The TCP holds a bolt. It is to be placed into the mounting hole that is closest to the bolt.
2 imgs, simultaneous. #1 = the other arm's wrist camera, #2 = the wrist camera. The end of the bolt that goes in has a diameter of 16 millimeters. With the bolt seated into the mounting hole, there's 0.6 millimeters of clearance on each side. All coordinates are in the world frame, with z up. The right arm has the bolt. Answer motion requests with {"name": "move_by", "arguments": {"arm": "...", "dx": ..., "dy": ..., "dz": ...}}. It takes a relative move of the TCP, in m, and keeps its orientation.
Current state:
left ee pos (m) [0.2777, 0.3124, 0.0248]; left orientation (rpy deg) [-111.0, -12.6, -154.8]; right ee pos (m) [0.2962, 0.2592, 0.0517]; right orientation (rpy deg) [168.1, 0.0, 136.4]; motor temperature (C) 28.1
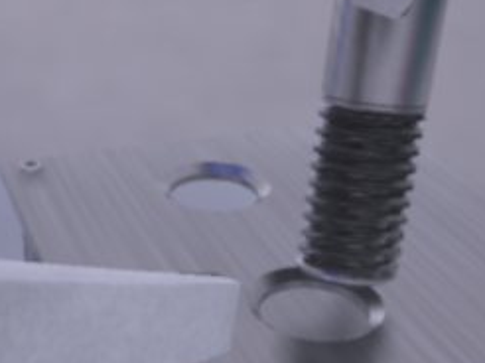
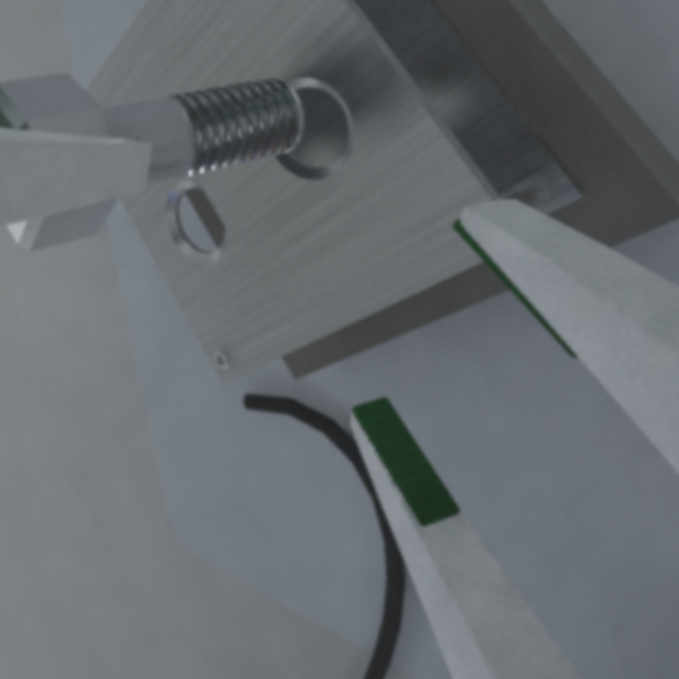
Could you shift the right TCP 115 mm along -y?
{"name": "move_by", "arguments": {"arm": "right", "dx": 0.0000, "dy": -0.1150, "dz": 0.0000}}

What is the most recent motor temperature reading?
28.1 C
